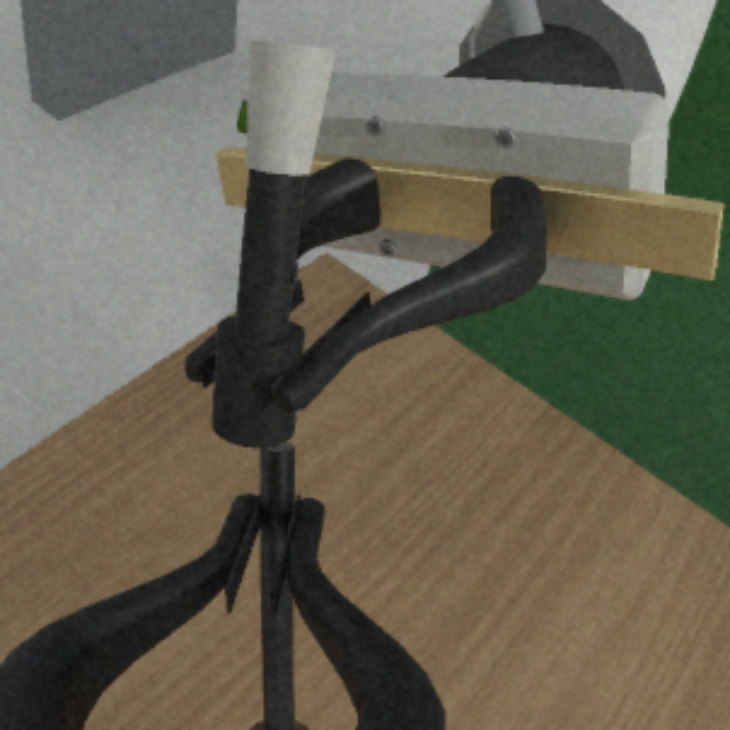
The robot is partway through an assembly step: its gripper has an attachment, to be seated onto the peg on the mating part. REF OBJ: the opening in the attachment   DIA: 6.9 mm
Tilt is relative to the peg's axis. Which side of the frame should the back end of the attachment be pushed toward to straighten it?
Left
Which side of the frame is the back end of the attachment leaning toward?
Right
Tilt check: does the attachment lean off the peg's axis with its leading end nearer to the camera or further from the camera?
further
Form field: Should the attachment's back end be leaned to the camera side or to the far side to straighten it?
The back end should be leaned 13° to the far side.
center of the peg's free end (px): (277, 446)
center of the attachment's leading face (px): (253, 428)
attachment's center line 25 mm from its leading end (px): (264, 295)
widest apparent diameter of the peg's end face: 35 px
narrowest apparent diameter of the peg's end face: 10 px
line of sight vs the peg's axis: 73 degrees
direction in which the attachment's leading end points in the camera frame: [-0.14, 0.94, 0.30]
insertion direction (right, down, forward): [-0.04, 1.00, 0.09]
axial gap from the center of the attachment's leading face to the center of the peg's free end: 3.3 mm
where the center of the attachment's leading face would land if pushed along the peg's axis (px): (252, 445)
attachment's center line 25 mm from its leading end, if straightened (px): (254, 288)
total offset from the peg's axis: 4.4 mm
